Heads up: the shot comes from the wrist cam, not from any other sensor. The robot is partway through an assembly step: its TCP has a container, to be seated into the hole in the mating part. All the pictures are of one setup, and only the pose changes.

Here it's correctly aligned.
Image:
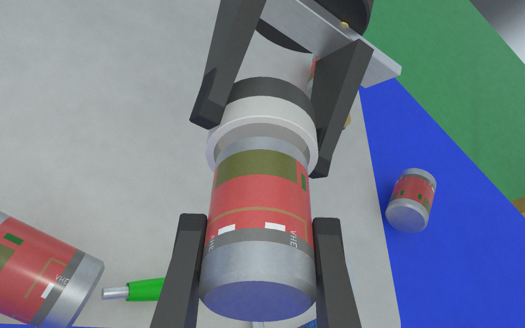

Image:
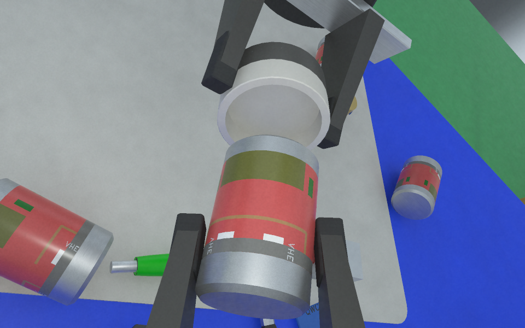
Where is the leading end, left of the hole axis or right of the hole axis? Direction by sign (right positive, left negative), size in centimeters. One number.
0.0
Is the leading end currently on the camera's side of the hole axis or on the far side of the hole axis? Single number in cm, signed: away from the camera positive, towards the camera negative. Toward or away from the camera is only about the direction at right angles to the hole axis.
0.6
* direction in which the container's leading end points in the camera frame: [0.14, -0.83, 0.54]
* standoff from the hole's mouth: 1.5 cm

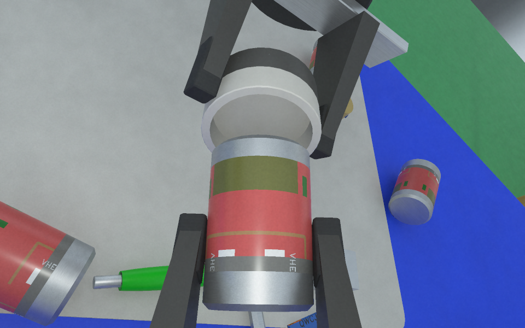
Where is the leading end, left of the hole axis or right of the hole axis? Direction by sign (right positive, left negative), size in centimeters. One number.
0.0
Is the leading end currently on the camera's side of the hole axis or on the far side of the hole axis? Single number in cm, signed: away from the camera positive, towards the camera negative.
0.3
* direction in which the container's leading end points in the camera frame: [0.01, -0.94, 0.33]
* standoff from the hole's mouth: 0.6 cm

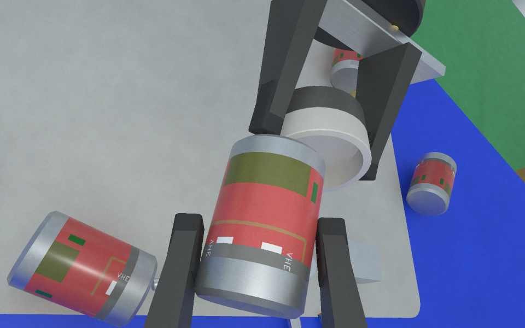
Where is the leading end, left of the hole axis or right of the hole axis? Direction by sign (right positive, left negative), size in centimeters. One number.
-1.5
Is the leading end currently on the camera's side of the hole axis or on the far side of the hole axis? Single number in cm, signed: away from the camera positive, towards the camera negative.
-1.5
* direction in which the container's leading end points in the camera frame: [0.20, -0.88, 0.43]
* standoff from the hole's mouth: 0.6 cm

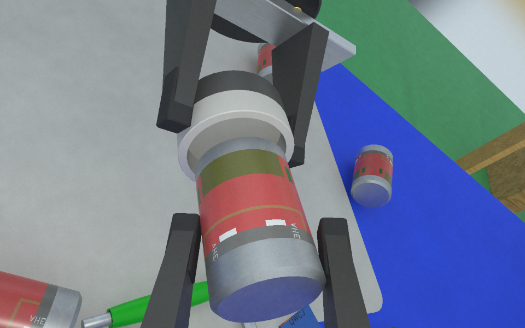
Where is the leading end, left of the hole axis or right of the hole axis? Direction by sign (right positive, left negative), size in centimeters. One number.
0.0
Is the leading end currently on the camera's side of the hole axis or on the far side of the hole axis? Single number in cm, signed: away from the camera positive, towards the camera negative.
0.5
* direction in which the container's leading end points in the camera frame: [-0.20, -0.74, 0.65]
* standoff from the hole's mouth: 0.2 cm

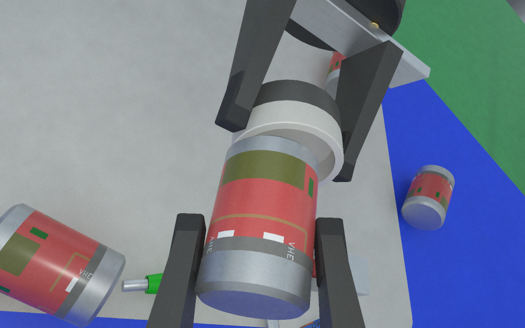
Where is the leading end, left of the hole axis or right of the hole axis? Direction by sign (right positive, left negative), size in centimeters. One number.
-0.5
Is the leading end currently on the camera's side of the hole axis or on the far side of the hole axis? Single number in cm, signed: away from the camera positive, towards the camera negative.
-0.4
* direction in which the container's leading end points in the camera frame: [0.14, -0.82, 0.55]
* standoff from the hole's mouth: 0.2 cm

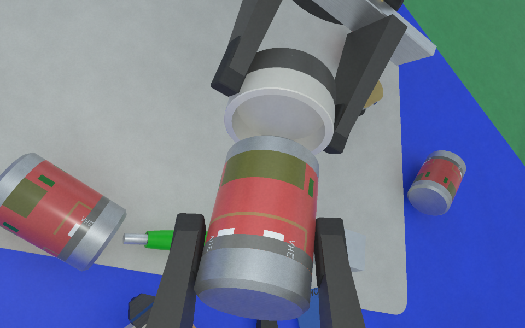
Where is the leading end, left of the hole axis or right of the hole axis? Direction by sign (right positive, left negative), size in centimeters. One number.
0.0
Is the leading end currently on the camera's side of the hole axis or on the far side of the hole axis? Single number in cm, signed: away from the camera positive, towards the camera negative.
0.1
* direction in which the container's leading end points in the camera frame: [0.14, -0.80, 0.58]
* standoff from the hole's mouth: 1.6 cm

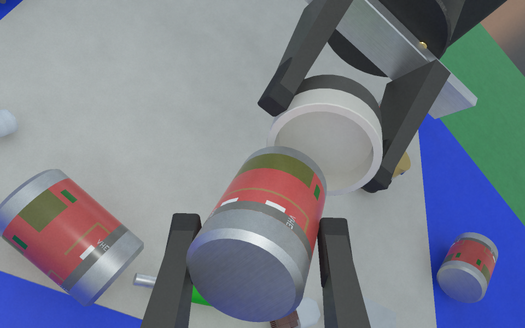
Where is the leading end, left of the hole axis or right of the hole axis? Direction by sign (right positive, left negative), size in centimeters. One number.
-1.3
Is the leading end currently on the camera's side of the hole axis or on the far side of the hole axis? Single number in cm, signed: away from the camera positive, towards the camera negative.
1.5
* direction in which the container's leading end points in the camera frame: [0.27, -0.47, 0.84]
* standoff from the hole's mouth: 0.6 cm
